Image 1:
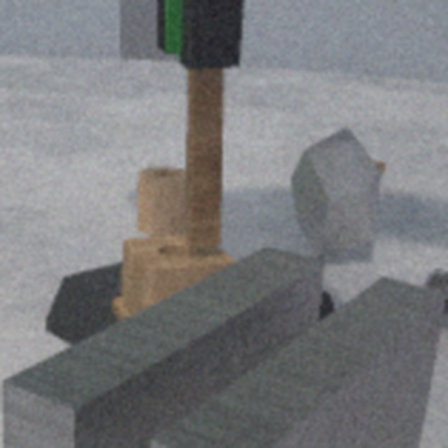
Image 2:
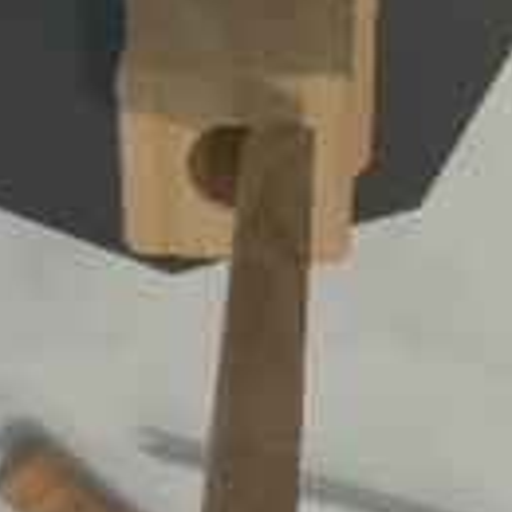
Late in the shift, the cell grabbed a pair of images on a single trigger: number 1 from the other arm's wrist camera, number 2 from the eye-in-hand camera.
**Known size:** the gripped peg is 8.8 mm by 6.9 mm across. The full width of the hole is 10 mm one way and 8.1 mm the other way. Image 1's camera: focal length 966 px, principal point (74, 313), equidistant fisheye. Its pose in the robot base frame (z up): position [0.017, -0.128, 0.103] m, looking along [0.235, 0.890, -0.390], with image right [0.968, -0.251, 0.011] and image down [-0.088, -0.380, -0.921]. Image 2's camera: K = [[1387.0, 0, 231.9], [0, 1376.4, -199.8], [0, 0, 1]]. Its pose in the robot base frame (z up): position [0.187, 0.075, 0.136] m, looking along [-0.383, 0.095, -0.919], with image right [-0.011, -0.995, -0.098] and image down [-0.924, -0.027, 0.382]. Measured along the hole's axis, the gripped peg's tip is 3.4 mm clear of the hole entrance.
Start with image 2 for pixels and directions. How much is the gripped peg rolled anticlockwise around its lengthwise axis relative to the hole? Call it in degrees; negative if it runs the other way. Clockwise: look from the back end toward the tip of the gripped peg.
-1
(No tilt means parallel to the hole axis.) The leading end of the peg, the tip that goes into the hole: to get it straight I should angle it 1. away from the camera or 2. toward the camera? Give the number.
1
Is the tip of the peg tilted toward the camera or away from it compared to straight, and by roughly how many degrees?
Toward the camera, 3°
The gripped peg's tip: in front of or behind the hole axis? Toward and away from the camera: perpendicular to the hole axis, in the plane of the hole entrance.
In front
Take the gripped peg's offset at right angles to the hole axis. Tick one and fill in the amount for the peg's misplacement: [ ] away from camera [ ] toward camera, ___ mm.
Toward camera, 5 mm
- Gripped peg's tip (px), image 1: (202, 243)
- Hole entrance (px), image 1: (178, 250)
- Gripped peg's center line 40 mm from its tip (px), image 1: (205, 83)
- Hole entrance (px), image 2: (234, 169)
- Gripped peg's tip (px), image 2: (288, 158)
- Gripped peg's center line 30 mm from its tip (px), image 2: (269, 416)
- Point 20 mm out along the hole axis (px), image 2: (212, 314)
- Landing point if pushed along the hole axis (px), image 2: (290, 136)
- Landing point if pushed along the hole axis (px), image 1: (202, 256)
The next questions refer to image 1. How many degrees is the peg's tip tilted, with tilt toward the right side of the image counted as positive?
2°
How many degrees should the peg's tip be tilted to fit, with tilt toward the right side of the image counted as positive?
-2°
